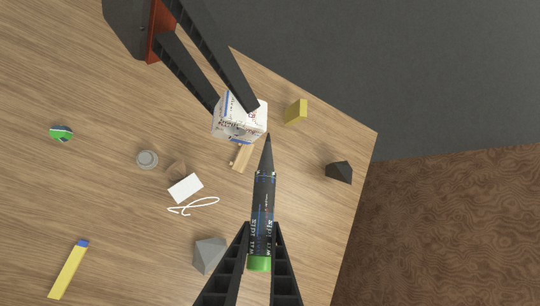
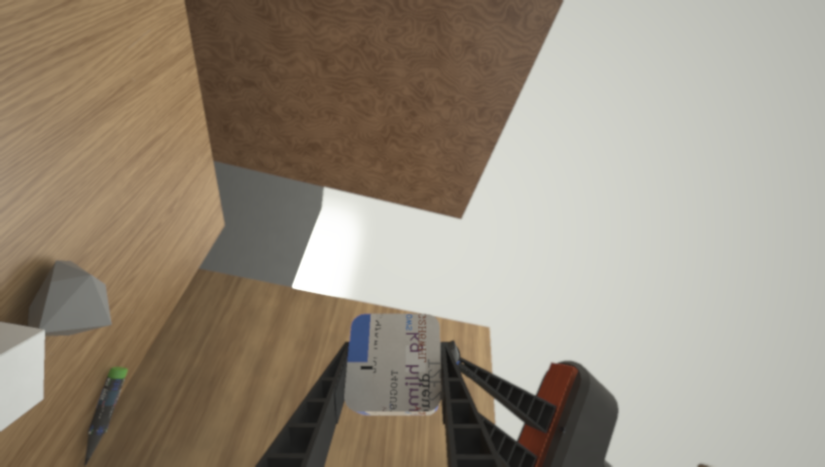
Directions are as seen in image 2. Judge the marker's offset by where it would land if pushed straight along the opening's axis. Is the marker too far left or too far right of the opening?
right
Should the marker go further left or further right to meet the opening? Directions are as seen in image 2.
left
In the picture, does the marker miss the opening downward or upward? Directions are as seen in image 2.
It misses upward in the picture.
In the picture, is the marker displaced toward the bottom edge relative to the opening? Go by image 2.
No
